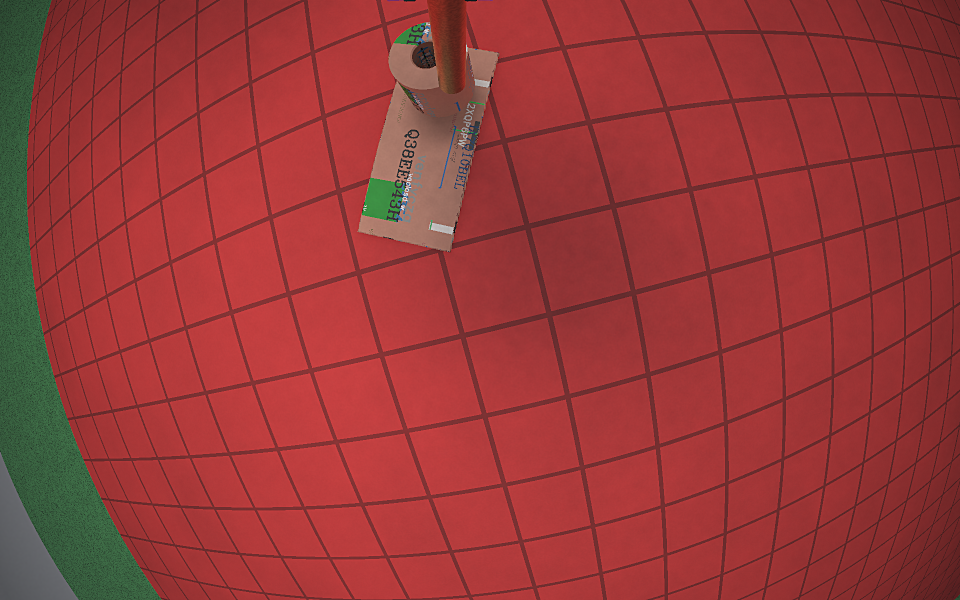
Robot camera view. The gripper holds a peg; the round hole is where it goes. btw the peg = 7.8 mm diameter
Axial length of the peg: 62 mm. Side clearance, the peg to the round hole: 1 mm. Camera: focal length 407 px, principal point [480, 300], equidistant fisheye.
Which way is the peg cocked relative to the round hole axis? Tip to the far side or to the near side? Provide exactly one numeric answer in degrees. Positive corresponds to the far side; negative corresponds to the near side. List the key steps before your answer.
Tip at [452, 83]
30 mm back along its center line: [448, 25]
If it were straight, that would be at [434, 32]
The difference has a component of 1.5 px to the far side
At about 3.58 px/mm, that's 1.5 / 3.58 = 0.4 mm
Its rear end leans asin(0.4 / 30) = 1° that way, so its tip points to the near side
Final answer: -1

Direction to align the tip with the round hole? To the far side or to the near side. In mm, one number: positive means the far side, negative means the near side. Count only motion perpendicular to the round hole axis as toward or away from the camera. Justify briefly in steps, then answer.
Tip at [452, 83], round hole at [427, 54]
Gap along the axis ≈ 3.4 mm
Pushed straight in, it lands at [453, 87]
Its miss has a component of 40.6 px to the near side
Scale that way ≈ 2.82 px/mm
Offset = 40.6 / 2.82 = 14.4 mm
Final answer: 14.4

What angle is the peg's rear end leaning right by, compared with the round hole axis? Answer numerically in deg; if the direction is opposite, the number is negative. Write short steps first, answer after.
Tip at [452, 83]
30 mm back along its center line: [448, 25]
If it were straight, that would be at [434, 32]
The difference has a component of 15.8 px right
At about 4.55 px/mm, that's 15.8 / 4.55 = 3.5 mm
Its rear end leans asin(3.5 / 30) = 7° that way, so its tip points left
Final answer: 7
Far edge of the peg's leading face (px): [448, 74]
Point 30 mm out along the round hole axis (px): [404, 1]
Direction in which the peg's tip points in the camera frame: [-0.03, -0.06, 1.00]
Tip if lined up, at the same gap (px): [425, 49]
